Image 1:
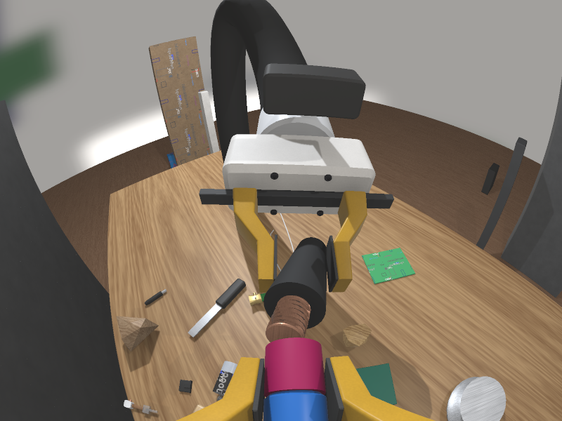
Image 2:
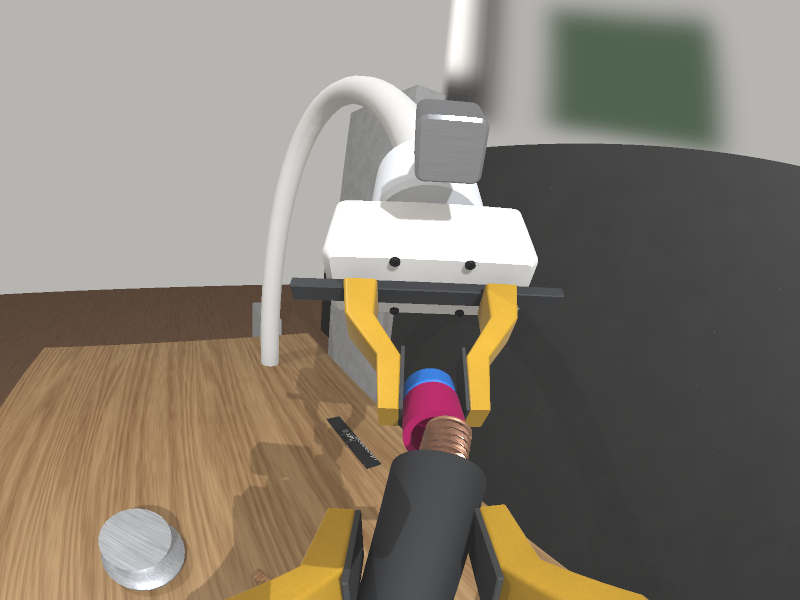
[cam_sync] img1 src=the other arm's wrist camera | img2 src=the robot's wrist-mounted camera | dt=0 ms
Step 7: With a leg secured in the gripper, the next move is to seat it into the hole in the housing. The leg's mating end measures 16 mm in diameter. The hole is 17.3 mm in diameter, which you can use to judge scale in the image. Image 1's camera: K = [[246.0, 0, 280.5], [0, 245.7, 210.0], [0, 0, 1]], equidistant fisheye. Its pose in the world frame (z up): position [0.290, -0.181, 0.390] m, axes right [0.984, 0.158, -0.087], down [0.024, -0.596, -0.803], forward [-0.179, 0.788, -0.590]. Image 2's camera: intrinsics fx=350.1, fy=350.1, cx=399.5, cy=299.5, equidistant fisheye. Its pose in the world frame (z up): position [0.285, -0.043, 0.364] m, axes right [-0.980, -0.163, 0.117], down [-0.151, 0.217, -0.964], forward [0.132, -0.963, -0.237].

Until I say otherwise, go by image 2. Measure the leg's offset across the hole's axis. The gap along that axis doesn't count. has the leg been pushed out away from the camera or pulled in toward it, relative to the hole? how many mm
pulled in toward the camera, 4.1 mm
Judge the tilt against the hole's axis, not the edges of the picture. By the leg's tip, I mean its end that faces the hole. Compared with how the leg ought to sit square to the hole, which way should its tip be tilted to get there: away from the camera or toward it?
Away from the camera
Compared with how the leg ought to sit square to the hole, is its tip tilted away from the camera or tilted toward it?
Toward it
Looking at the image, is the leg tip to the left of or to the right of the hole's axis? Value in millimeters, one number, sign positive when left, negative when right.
-4.9
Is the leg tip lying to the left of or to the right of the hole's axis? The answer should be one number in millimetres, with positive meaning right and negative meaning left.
4.9
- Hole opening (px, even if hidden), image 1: (293, 348)
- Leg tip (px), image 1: (283, 337)
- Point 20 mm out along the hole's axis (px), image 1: (291, 308)
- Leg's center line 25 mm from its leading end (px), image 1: (296, 299)
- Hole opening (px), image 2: (435, 437)
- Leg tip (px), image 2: (449, 430)
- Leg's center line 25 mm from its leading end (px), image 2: (433, 494)
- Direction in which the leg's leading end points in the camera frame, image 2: [0.26, -0.49, 0.83]
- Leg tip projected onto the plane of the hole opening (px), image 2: (448, 425)
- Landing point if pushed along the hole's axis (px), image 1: (283, 344)
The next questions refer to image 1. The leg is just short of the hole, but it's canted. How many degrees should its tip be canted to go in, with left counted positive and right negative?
-14°
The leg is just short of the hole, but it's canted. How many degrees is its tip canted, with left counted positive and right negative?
+14°
